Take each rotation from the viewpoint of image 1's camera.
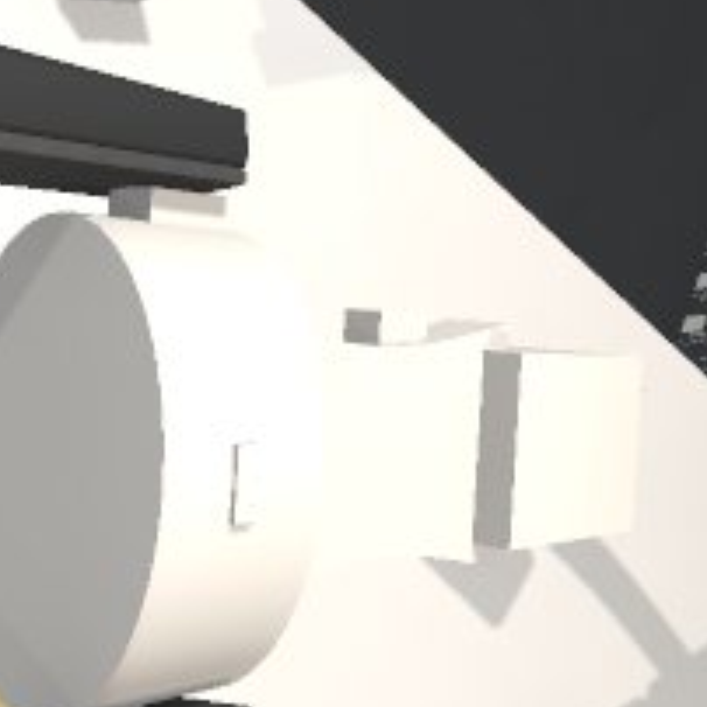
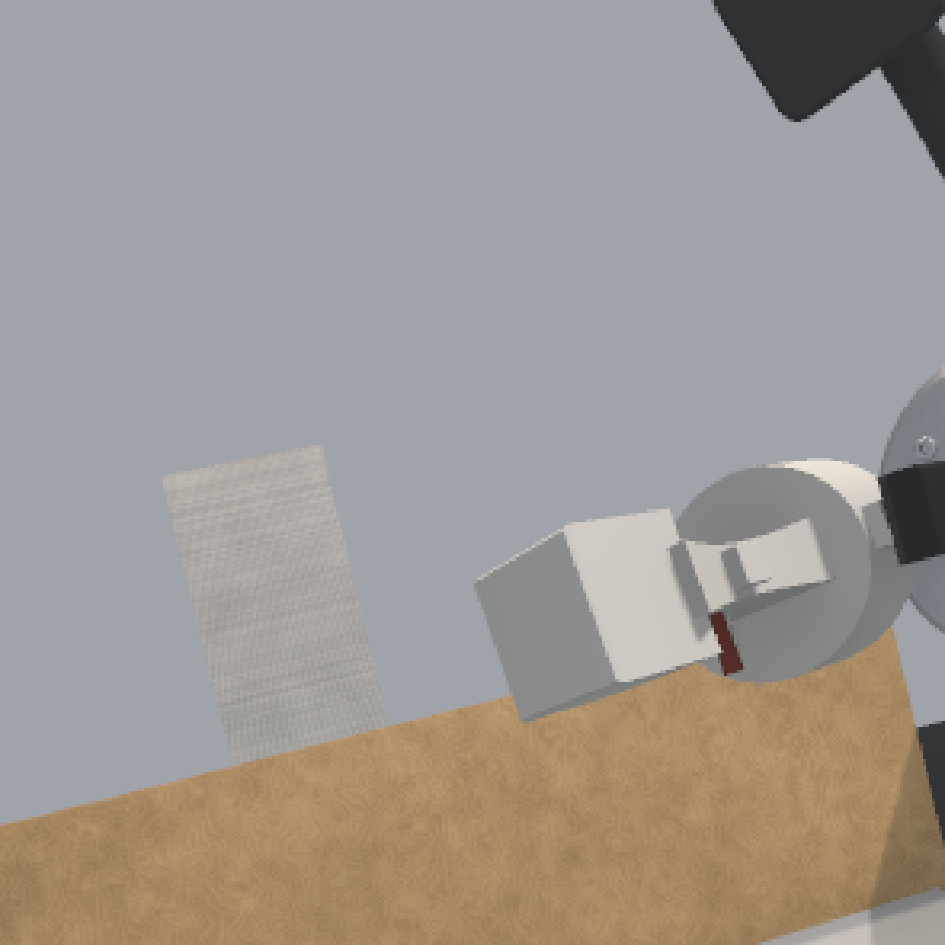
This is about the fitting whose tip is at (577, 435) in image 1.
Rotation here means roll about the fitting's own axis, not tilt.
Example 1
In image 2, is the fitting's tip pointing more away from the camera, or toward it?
toward
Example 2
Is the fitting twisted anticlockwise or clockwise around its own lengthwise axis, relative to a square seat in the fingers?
clockwise
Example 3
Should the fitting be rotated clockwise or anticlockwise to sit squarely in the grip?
anticlockwise
